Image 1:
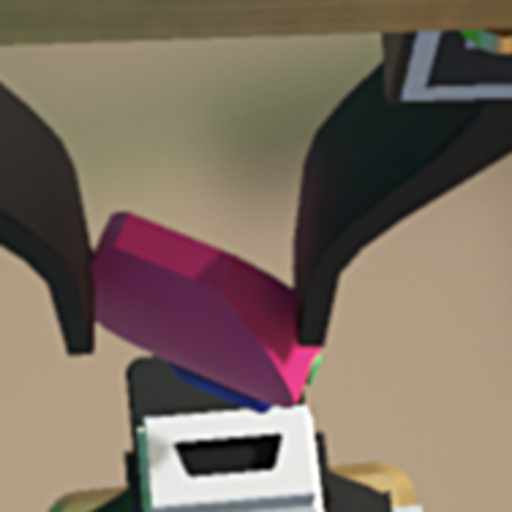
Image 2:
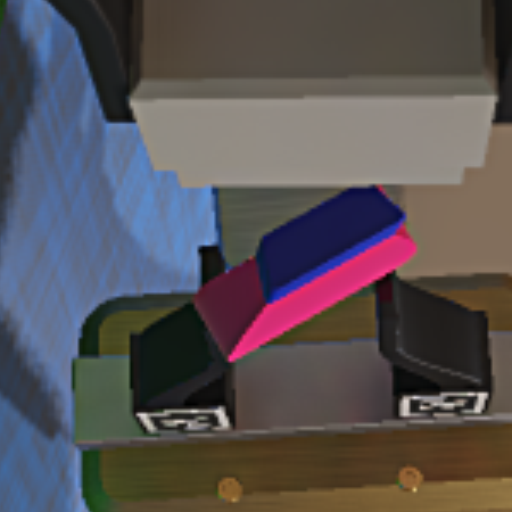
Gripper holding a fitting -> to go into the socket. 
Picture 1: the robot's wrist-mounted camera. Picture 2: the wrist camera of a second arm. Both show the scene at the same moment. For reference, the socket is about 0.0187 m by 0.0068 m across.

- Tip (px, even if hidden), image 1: (229, 379)
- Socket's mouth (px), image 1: (229, 455)
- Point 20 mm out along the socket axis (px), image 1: (231, 410)
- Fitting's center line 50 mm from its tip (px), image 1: (179, 263)
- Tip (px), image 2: (327, 230)
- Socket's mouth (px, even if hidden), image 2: (321, 113)
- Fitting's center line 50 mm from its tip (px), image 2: (291, 301)
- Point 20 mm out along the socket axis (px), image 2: (326, 189)
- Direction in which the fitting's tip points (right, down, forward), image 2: [0.12, -0.09, -0.99]
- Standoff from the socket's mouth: 21.5 mm
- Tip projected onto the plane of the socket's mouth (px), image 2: (321, 154)
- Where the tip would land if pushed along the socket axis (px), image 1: (227, 430)
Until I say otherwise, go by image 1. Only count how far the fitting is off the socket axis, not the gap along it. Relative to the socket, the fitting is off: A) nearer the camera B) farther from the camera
B
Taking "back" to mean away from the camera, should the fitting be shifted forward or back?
forward
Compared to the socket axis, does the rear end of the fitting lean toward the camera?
Yes
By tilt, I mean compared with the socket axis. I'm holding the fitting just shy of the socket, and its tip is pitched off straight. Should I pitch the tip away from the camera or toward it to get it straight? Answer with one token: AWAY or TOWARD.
TOWARD
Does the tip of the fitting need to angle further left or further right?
Further left
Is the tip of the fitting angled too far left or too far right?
Too far right
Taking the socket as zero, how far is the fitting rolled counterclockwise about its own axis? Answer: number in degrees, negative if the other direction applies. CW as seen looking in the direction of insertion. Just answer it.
-30.8
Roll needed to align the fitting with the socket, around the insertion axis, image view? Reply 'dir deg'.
ccw 30.8
